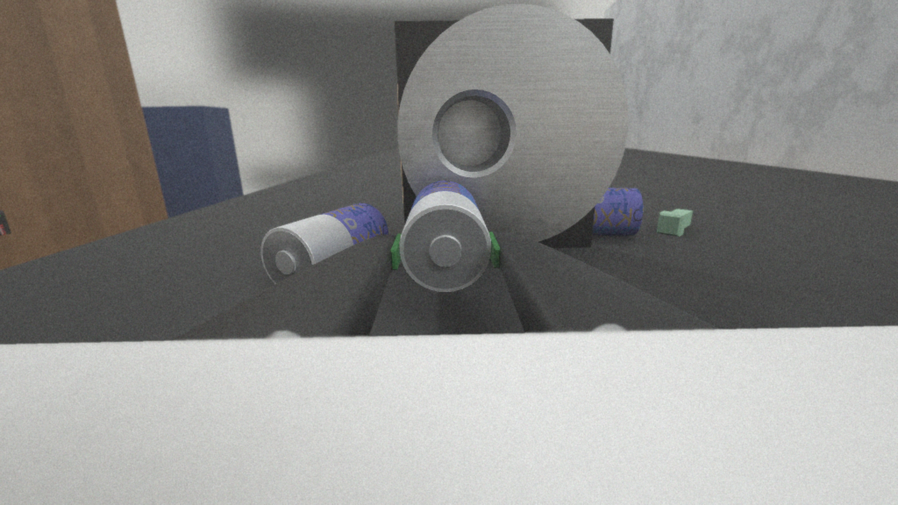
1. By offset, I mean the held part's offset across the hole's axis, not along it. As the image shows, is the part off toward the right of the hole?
No
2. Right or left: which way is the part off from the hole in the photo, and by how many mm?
Left, 11.6 mm
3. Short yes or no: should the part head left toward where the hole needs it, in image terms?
No
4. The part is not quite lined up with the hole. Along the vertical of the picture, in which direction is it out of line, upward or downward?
Downward
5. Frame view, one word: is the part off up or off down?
down
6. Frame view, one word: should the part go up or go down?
up
